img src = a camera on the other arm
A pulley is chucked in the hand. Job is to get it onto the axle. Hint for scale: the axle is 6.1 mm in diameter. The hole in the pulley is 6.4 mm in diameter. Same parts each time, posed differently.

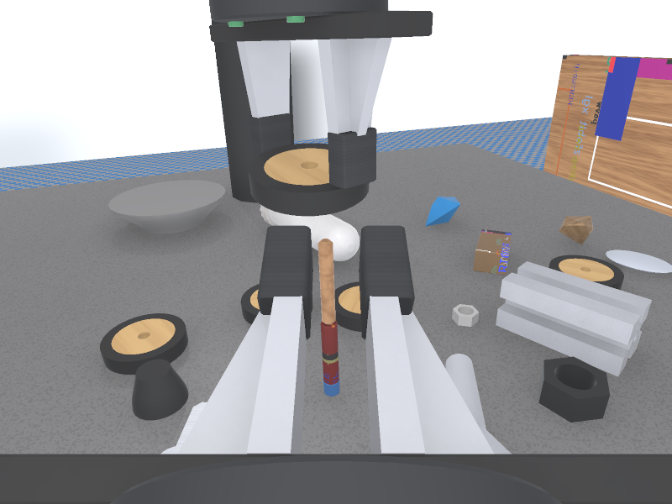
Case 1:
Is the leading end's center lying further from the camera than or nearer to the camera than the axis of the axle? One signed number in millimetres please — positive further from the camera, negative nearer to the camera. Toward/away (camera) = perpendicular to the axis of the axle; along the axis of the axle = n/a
-3.6
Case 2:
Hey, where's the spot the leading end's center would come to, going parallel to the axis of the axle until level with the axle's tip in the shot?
(313, 244)
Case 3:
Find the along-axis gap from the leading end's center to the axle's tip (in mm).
23.2

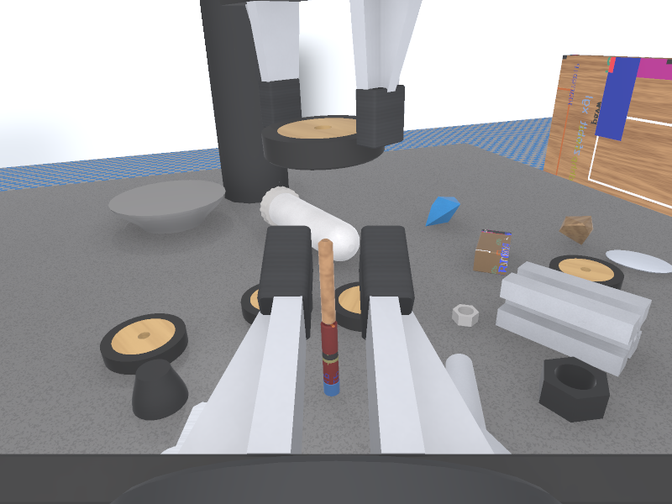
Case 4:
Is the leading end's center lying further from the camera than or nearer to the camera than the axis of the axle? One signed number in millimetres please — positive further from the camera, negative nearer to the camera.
-1.0
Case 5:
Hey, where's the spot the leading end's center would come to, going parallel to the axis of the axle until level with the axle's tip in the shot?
(328, 241)
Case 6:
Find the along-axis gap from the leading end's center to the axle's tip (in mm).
35.6

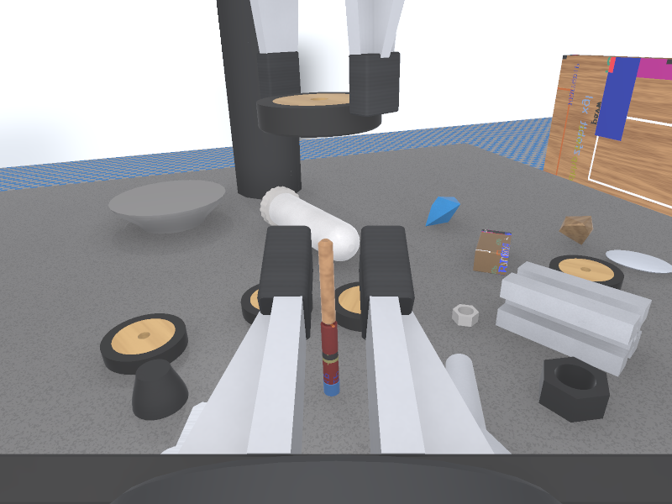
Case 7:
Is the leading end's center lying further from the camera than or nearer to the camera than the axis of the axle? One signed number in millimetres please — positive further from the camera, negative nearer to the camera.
0.0
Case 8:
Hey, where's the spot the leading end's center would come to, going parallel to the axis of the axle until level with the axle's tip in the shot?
(325, 240)
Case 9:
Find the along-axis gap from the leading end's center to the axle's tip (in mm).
45.1

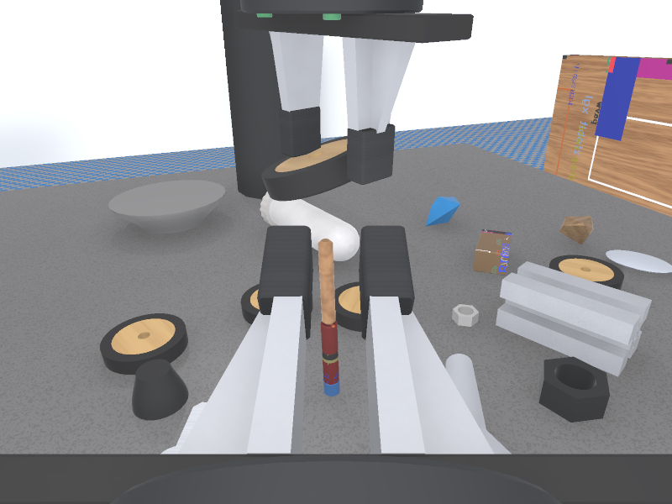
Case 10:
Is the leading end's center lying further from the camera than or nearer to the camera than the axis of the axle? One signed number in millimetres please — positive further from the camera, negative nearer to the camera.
+2.0
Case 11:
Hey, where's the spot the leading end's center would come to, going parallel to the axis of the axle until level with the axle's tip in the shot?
(326, 238)
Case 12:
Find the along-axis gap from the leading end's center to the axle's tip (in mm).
25.4

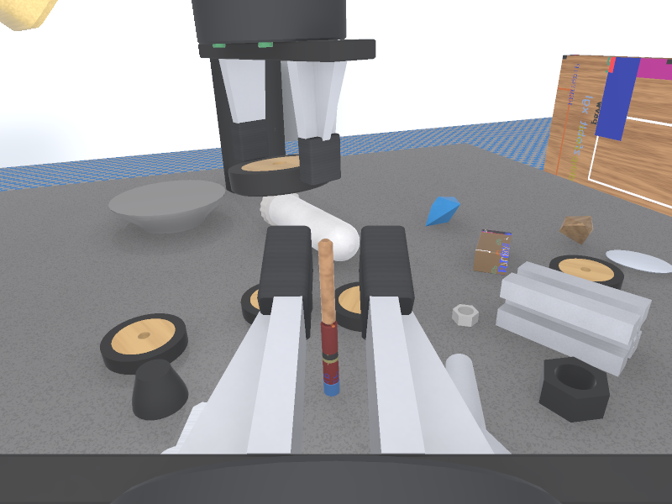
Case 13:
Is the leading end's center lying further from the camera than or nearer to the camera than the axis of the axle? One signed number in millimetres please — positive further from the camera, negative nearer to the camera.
+25.0
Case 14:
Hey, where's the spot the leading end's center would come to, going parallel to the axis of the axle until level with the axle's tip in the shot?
(285, 220)
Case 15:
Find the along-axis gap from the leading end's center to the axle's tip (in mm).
16.8
